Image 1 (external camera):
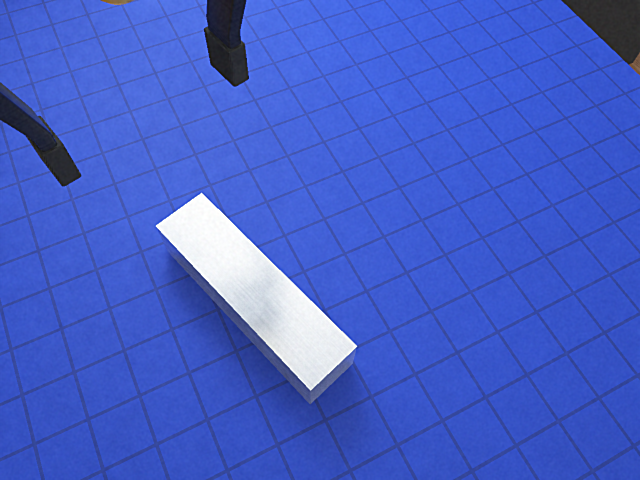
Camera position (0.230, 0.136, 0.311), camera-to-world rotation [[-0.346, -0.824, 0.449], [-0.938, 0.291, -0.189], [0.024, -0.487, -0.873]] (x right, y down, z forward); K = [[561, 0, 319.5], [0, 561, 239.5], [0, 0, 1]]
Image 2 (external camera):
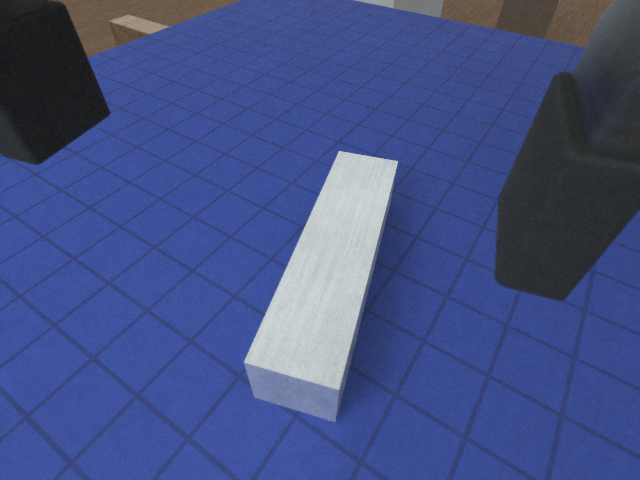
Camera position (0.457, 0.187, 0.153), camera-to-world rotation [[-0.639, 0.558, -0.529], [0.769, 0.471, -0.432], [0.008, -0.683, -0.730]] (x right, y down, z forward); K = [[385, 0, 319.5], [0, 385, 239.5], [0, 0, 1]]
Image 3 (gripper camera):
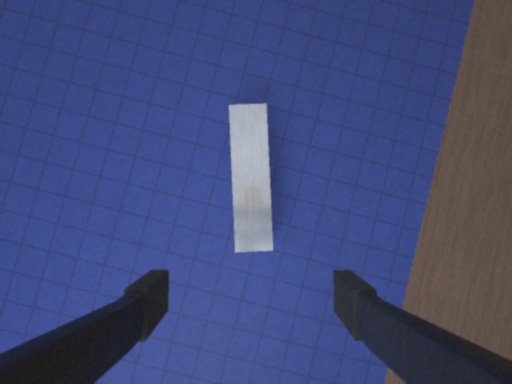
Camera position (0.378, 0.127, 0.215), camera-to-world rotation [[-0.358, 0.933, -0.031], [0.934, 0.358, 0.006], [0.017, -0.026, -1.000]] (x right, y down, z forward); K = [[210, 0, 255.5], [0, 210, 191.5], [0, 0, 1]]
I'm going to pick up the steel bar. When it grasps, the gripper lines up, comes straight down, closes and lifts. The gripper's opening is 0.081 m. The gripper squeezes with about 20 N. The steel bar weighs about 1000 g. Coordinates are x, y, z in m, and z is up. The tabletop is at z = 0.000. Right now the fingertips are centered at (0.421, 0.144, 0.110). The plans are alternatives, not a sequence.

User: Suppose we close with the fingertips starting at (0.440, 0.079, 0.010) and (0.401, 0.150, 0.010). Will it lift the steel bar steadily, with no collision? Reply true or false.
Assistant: false

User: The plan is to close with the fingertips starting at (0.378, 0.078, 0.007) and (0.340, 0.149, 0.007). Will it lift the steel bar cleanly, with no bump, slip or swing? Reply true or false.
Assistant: true

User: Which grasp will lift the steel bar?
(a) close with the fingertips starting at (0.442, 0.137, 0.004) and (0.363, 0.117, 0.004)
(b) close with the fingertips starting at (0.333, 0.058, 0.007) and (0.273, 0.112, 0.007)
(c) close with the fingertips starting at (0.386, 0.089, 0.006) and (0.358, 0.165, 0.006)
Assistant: (c)

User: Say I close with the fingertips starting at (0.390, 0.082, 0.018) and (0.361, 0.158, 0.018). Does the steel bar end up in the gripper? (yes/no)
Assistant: yes

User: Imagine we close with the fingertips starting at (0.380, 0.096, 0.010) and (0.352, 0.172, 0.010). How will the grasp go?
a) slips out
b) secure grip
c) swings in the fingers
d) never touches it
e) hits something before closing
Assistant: b

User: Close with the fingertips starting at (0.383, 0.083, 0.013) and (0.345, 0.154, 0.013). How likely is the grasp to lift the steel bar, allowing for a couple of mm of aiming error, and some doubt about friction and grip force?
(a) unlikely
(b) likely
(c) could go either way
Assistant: b

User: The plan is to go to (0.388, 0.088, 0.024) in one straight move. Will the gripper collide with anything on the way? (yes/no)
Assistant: yes
